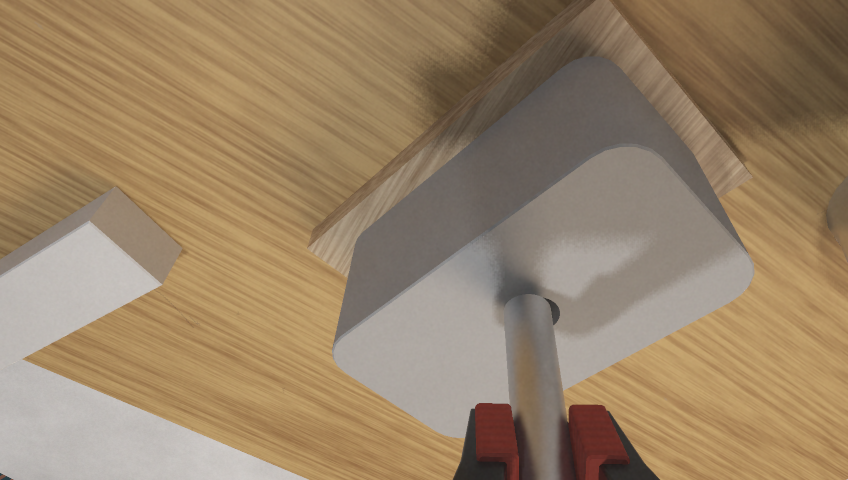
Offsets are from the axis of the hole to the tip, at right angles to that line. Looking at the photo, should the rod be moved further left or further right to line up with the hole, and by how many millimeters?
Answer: Further right, 2.0 mm
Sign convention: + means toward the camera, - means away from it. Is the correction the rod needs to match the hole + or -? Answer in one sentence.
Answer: The correction is -.
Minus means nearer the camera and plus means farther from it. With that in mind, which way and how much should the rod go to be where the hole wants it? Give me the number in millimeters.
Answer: +5.7 mm
